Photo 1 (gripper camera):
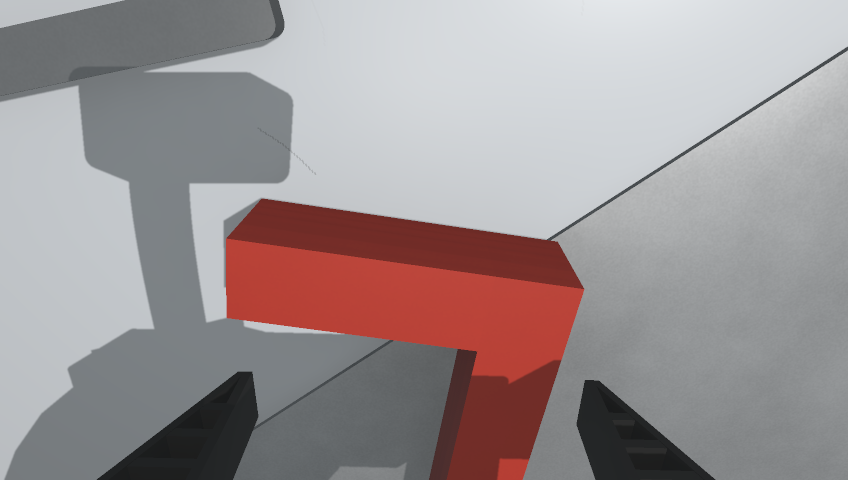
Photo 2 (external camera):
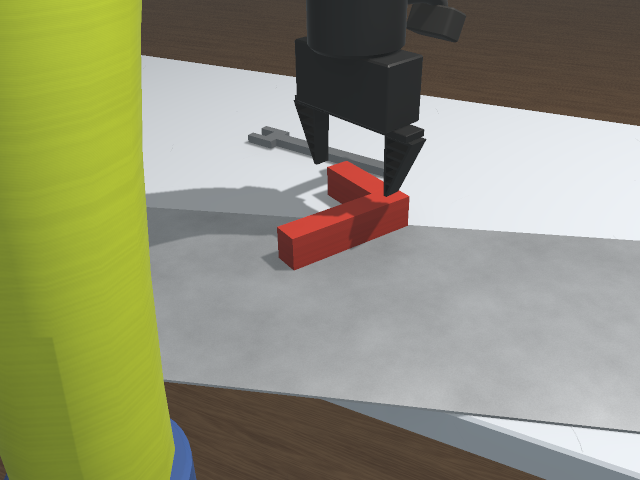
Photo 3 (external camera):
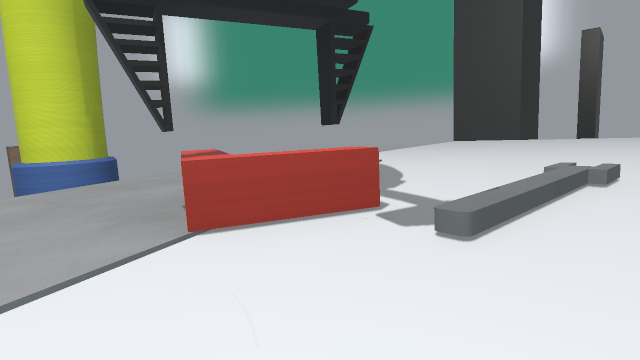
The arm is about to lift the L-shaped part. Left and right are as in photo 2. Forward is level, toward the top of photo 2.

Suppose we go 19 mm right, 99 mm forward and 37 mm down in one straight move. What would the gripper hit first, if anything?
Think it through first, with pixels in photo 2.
Path of the gripper's tip: (354, 177) to (368, 166)
Height above the table: 40 mm to 3 mm
After 34 mm, a finger hits the L-shaped part at (388, 191).
Answer: The L-shaped part
